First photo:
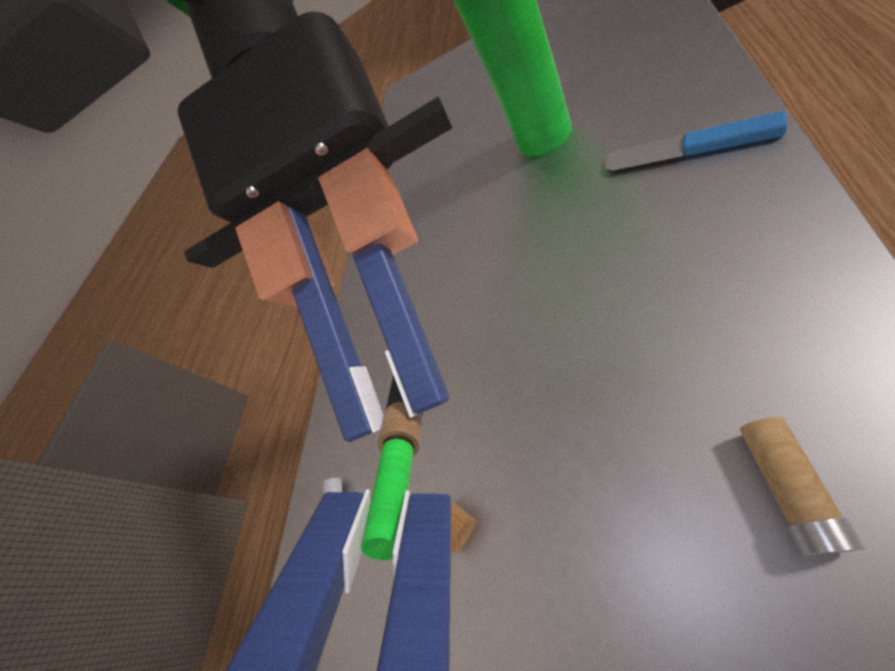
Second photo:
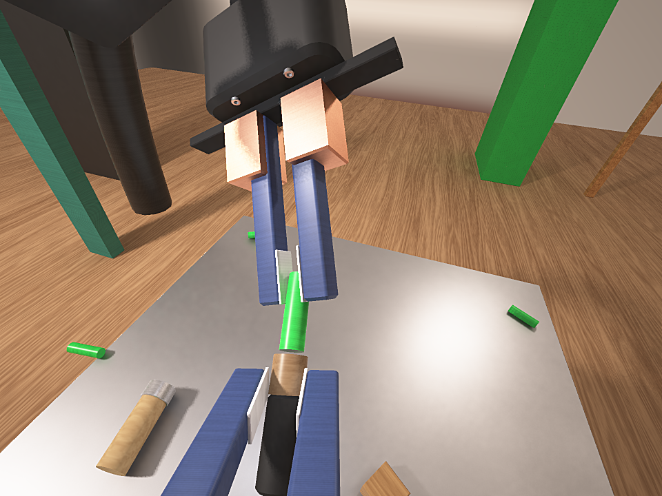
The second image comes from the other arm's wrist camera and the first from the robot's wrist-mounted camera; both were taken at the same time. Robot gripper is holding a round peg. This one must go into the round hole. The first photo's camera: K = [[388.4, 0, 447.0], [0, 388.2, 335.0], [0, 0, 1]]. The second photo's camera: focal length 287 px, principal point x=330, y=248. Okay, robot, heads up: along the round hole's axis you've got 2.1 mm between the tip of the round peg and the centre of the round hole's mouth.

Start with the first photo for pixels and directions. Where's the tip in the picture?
x=397, y=450
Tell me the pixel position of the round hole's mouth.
x=398, y=446
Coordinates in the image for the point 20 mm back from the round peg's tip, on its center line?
x=389, y=498
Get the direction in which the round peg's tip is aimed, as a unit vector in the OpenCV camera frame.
[0.02, -0.52, 0.85]
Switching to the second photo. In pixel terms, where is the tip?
x=291, y=350
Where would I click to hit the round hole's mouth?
x=291, y=355
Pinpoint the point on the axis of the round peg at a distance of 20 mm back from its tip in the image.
x=296, y=307
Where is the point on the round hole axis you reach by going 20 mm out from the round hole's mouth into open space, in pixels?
x=296, y=311
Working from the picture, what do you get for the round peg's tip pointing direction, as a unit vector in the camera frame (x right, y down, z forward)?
[-0.06, 0.89, -0.45]
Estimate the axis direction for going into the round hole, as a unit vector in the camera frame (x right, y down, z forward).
[-0.06, 0.89, -0.45]
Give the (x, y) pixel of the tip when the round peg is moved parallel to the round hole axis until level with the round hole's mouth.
x=291, y=355
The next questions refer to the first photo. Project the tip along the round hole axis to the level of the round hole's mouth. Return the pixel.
x=398, y=446
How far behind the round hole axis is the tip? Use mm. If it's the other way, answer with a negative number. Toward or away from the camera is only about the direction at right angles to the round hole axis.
0.0
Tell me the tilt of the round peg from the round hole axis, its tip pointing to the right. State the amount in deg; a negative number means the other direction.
0
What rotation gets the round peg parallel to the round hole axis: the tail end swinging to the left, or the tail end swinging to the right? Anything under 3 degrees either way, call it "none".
none
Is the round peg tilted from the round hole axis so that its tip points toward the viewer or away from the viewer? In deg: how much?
0 degrees
